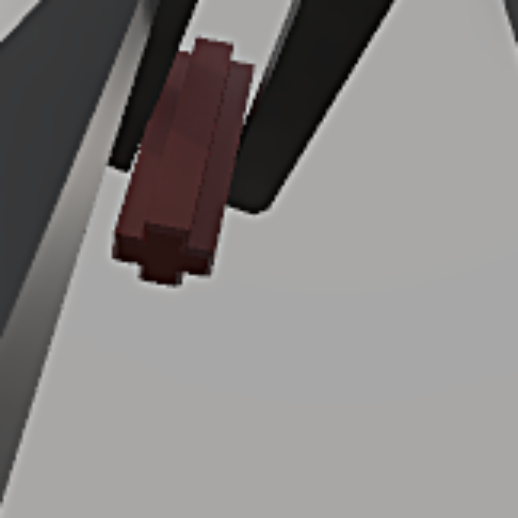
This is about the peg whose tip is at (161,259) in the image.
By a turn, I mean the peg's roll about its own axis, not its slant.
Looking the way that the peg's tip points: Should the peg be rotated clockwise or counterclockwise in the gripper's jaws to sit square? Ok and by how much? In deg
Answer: counterclockwise, 13°
